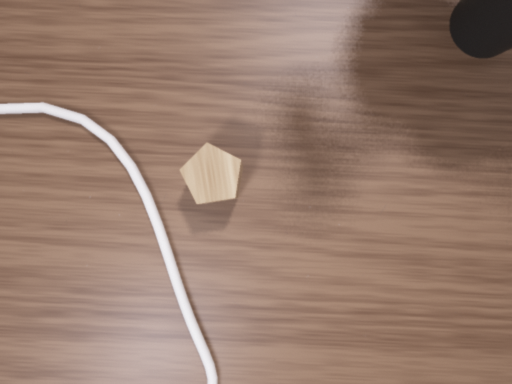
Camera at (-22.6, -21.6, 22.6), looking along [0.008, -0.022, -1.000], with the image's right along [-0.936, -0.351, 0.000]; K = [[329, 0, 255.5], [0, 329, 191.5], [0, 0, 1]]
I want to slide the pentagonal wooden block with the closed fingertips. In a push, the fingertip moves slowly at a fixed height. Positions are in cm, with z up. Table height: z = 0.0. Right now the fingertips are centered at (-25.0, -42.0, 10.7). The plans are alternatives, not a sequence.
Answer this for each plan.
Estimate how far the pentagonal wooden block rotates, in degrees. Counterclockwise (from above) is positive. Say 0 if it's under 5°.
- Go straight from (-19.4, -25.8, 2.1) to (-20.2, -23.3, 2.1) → -17
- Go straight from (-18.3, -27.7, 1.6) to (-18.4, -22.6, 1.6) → 28
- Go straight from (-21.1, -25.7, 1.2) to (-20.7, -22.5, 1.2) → -27
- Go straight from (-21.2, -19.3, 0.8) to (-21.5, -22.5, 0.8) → 42
